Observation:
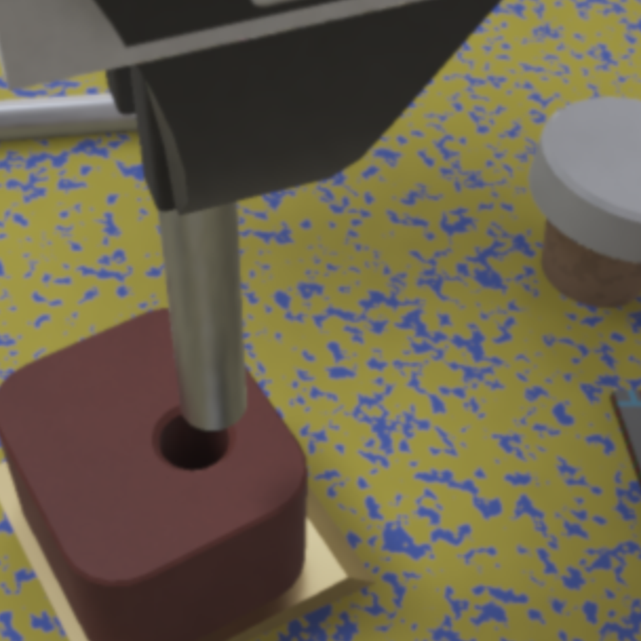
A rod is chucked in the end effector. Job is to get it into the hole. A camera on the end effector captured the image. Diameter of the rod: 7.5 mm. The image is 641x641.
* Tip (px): (213, 403)
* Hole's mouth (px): (193, 436)
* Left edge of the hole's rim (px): (158, 440)
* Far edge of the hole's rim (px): (191, 408)
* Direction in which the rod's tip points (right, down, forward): [0.03, 0.65, 0.76]
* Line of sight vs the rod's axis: 37 degrees
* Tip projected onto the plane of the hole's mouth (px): (220, 496)
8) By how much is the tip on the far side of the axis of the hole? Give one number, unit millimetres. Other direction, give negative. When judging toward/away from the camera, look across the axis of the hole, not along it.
-9.1
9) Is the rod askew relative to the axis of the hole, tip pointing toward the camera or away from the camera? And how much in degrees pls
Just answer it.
Toward, 1 degree
